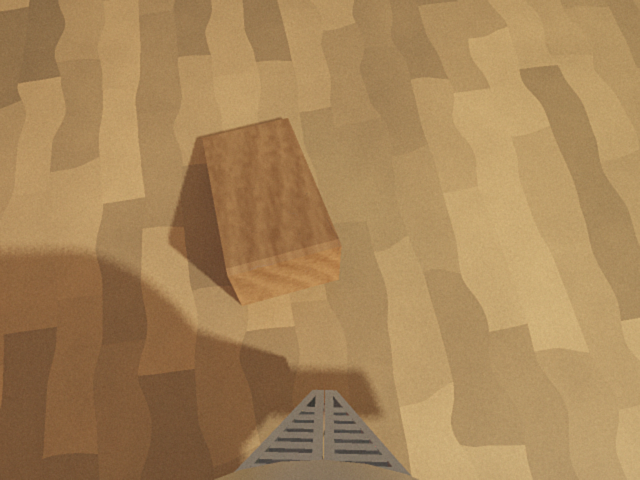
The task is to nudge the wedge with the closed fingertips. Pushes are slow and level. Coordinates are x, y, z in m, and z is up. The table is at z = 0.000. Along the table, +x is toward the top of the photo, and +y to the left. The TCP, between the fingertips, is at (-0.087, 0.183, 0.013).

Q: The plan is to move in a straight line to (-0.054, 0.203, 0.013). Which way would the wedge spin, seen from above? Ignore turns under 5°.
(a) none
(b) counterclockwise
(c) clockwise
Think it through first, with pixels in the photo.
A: The push goes from (324, 400) to (248, 268).
In the photo, it goes mostly up.
The center of mass is at (270, 215). Projected to the push's height, it's at (269, 207).
The push's line passes left of the center of mass.
Pushing up, left of the center of mass, turns it clockwise.
Answer: c
